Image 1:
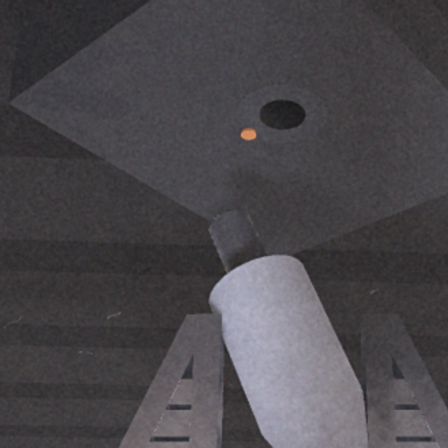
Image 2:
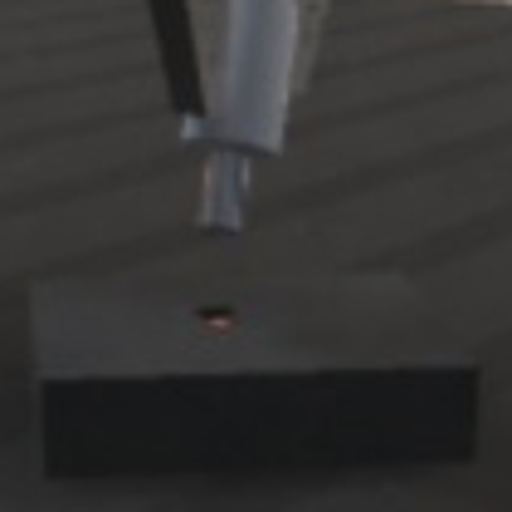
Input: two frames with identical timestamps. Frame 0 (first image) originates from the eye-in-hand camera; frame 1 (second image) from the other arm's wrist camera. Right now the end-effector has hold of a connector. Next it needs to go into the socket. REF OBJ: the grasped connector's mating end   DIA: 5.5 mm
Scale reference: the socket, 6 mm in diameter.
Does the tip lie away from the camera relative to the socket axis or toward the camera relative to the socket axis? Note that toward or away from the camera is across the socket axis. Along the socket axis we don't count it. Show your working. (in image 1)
Image 1: tip at (227, 219), socket at (282, 114)
Image 2: tip at (218, 234), socket at (214, 313)
Let g be the gap along the axis, d the offset away from image 1's camera, and s the offset to the right in image 1
s ≈ -6.8 mm
In image 1 it looks 12.9 mm out along the axis: 0.78 g + 0.62 d + 0.02 s = 12.9
In image 2 it looks 9.8 mm out along the axis: 0.96 g - 0.16 d + 0.23 s = 9.8
Solving: g = 12.7 mm, d = 5.1 mm
Answer: Away
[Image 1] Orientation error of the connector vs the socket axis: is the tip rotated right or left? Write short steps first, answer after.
Tip at (227, 219)
30 mm back along its center line: (315, 420)
If it were straight, that would be at (220, 445)
The difference has a component of 94.8 px right
At about 8.75 px/mm, that's 94.8 / 8.75 = 10.8 mm
Its back end leans asin(10.8 / 30) = 21° that way, so its tip points left
Answer: Left
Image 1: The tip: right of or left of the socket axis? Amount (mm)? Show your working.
Tip at (227, 219), socket at (282, 114)
Gap along the axis ≈ 12.6 mm
Pushed straight in, it lands at (230, 138)
Its miss has a component of 51.9 px left
Scale that way ≈ 7.63 px/mm
Offset = 51.9 / 7.63 = 6.8 mm
Answer: Left, 6.8 mm
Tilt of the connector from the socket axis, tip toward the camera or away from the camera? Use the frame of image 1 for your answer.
Away
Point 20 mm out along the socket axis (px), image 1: (281, 251)
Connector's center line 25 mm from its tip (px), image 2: (246, 41)
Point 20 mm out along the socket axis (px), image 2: (216, 162)
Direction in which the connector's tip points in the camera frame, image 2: [-0.13, 0.97, -0.19]
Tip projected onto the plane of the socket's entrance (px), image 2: (216, 332)
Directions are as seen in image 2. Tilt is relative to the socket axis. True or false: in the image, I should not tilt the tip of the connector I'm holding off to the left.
True
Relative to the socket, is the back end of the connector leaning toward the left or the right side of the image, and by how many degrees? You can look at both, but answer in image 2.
Toward the right side, 7 degrees
